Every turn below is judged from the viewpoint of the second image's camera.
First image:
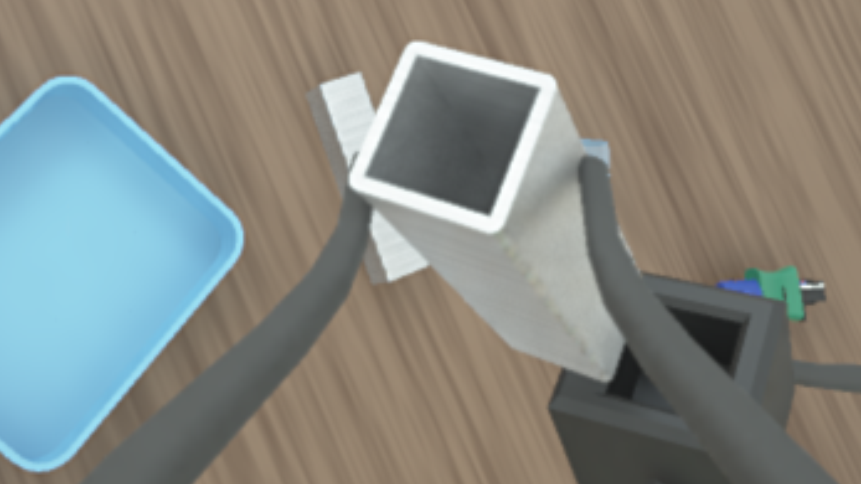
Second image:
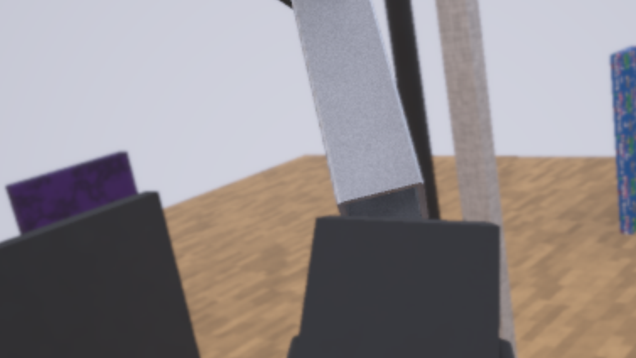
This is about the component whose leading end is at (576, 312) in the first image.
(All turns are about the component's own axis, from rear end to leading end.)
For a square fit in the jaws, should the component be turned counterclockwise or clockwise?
clockwise

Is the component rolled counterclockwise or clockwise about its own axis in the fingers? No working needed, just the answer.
counterclockwise
